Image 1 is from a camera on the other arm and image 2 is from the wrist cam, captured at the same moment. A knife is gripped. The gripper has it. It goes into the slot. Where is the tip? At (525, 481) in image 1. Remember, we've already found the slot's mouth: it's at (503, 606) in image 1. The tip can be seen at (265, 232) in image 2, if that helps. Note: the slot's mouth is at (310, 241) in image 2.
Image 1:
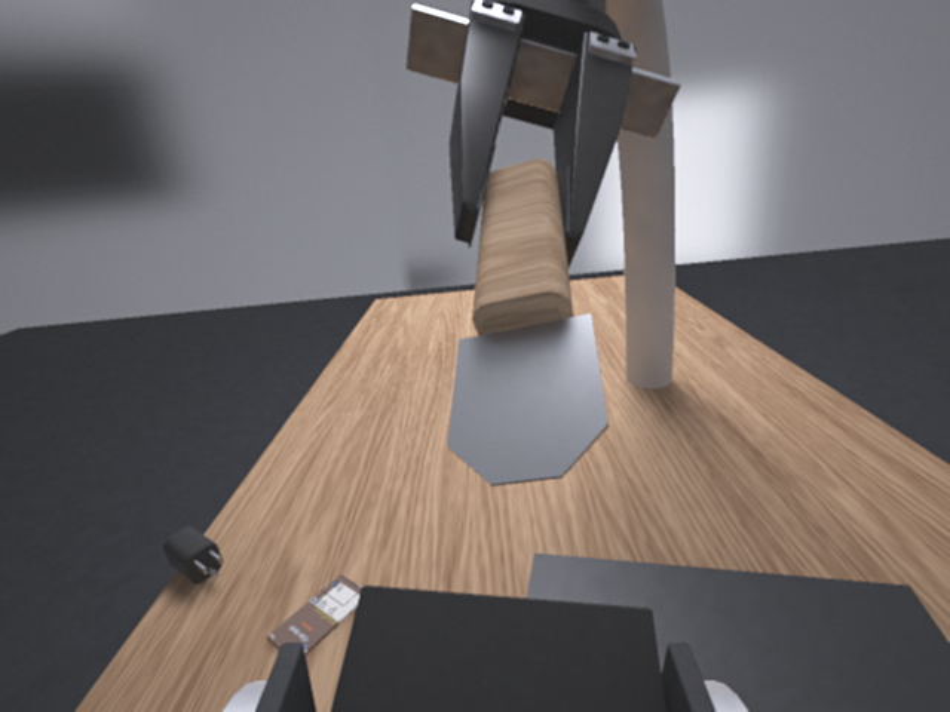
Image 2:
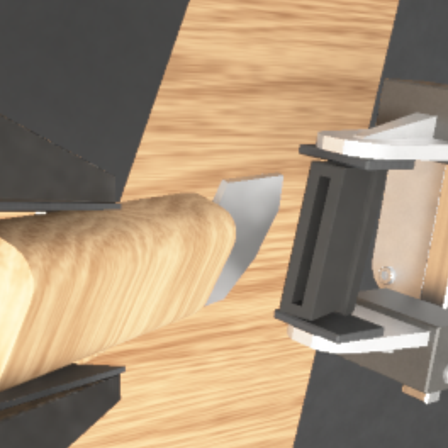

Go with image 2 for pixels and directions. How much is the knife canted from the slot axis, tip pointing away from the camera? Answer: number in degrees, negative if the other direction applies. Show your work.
If it were straight, the knife would be seen about 21° from end-on
It's seen about 22° from end-on
Its back end leans 22 - 21 = 1° away from the camera, so its tip points toward the camera
Final answer: -1

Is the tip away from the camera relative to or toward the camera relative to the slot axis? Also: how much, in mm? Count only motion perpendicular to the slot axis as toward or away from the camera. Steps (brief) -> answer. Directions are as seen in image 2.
Image 2: tip at (265, 232), slot at (310, 241)
Image 1: tip at (525, 481), slot at (503, 606)
Let g be the gap along the axis, d the offset away from image 2's camera, and s the offset downward in image 2
s ≈ -3.3 mm
In image 2 it looks 8.1 mm out along the axis: 0.32 g + 0.95 d + 0.02 s = 8.1
In image 1 it looks 16.9 mm out along the axis: 0.96 g - 0.27 d + 0.11 s = 16.9
Solving: g = 18.6 mm, d = 2.3 mm
Final answer: Away, 2.3 mm

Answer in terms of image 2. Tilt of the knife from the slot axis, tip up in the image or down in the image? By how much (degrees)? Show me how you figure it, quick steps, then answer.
Tip at (265, 232)
50 mm back along its center line: (144, 266)
If it were straight, that would be at (147, 251)
The difference has a component of 14.0 px down in the image
At about 6.64 px/mm, that's 14.0 / 6.64 = 2.1 mm
Its back end leans asin(2.1 / 50) = 2° that way, so its tip points up in the image
Final answer: Up, 2 degrees

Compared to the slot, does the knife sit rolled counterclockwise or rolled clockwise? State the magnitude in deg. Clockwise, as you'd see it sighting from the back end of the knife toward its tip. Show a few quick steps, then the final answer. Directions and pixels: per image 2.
Across its tip, its midline runs from (254, 257) to (277, 208)
Matched to the slot, that would run from (260, 259) to (271, 205)
So it's rolled about 15° clockwise
Final answer: Clockwise, 15 degrees

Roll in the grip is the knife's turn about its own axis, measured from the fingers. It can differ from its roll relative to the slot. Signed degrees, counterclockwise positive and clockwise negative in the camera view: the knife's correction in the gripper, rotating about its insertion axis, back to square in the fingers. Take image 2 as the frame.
30°

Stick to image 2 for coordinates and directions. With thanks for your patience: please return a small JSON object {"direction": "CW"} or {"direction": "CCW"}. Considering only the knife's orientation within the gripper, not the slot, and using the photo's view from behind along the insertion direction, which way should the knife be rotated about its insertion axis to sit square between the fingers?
{"direction": "CCW"}
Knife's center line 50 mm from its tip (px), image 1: (522, 277)
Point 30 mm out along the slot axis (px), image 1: (515, 407)
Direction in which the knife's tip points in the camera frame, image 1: [-0.04, 0.71, -0.70]
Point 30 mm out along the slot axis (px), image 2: (259, 251)
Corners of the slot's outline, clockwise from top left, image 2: (319, 175), (330, 177), (301, 306), (291, 303)
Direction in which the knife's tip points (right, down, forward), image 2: [0.47, -0.15, 0.87]
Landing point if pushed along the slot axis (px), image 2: (297, 228)
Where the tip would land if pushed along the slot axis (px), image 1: (521, 616)

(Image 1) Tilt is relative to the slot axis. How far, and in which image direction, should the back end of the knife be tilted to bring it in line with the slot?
3° to the right

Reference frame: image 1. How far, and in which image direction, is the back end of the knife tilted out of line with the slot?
3° to the left

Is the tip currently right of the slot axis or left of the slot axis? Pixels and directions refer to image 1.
Right

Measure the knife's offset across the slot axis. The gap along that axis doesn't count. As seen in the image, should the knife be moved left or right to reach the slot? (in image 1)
Left
